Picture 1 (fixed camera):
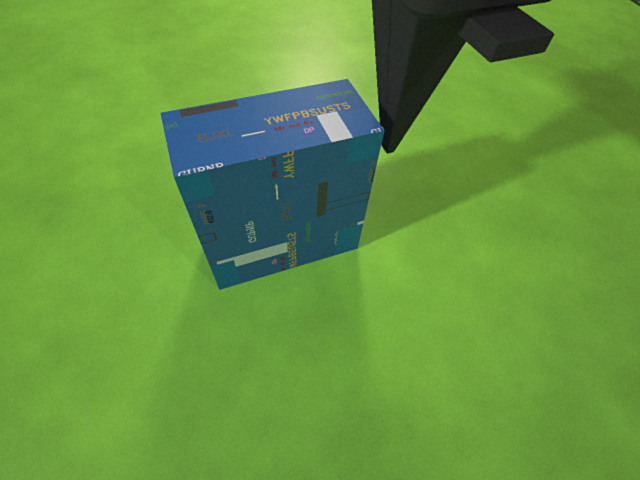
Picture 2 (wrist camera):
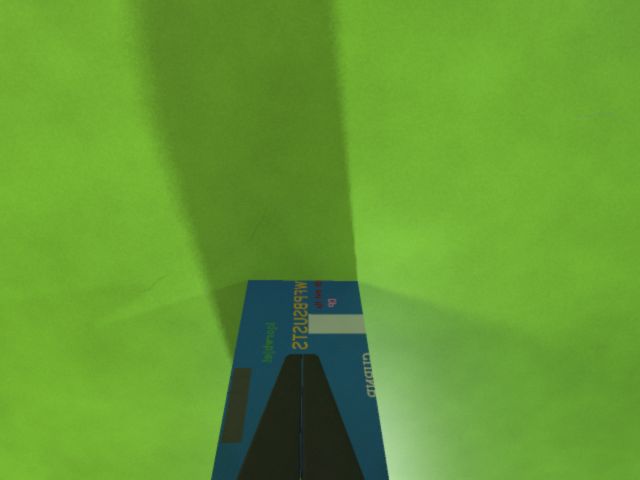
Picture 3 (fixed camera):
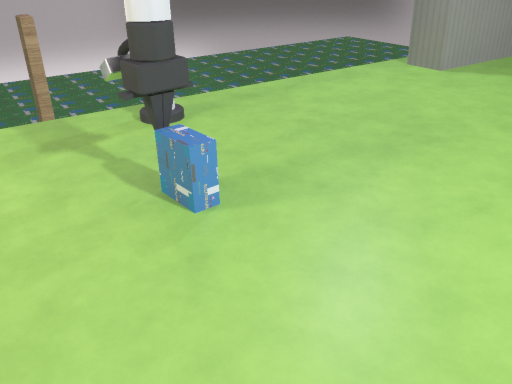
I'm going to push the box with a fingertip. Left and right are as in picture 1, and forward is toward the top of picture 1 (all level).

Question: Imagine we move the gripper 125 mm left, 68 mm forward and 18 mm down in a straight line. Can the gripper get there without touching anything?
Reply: No.
